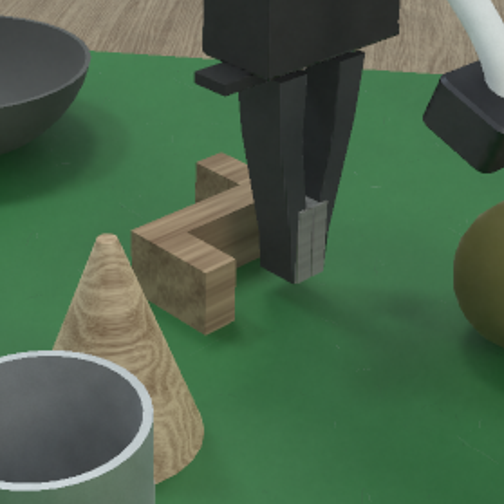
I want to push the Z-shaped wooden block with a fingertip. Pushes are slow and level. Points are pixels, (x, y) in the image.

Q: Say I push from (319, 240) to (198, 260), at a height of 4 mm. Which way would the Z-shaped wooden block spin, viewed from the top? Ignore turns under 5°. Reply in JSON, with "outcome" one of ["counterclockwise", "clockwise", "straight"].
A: {"outcome": "counterclockwise"}
